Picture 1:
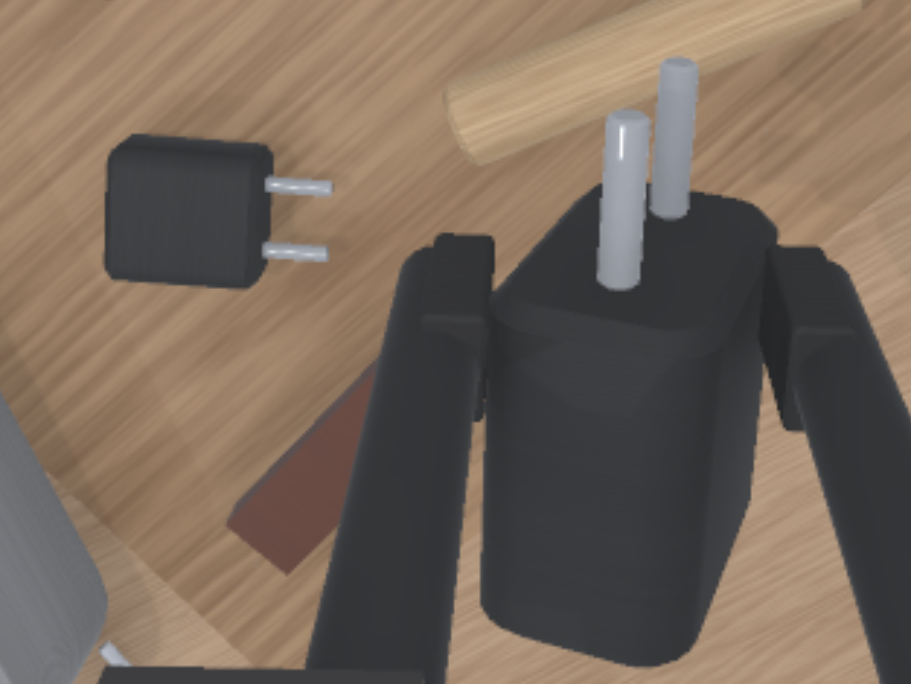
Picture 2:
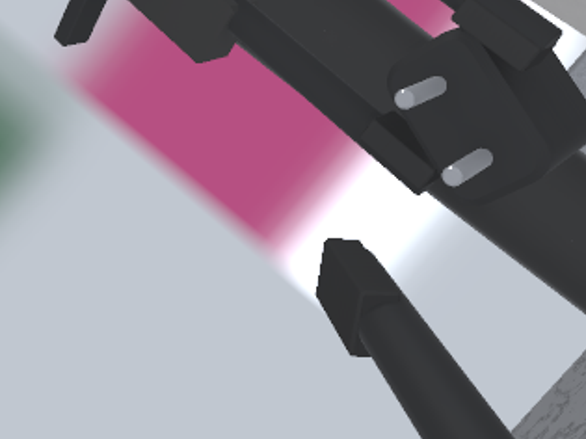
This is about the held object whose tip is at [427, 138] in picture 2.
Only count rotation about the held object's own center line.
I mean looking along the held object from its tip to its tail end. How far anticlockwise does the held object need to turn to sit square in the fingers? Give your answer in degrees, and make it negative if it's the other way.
20

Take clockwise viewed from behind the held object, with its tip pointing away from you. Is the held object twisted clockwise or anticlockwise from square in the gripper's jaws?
anticlockwise

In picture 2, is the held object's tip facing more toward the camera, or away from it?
toward
